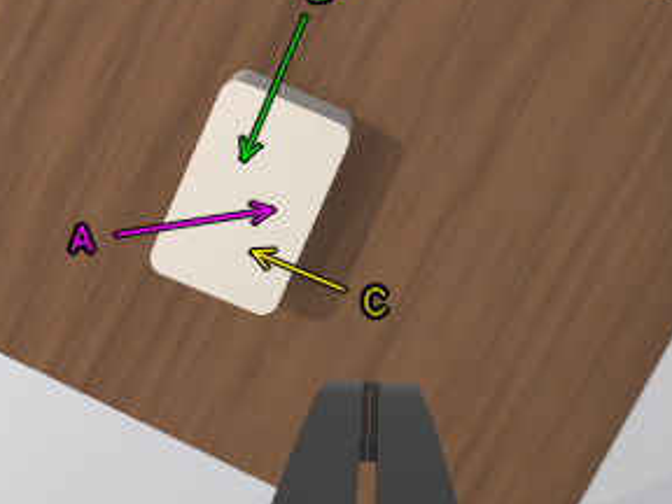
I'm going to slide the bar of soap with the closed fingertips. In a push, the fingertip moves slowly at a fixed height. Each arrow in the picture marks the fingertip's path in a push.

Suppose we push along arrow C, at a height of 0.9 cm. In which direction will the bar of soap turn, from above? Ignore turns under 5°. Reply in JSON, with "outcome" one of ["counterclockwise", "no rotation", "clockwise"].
{"outcome": "clockwise"}
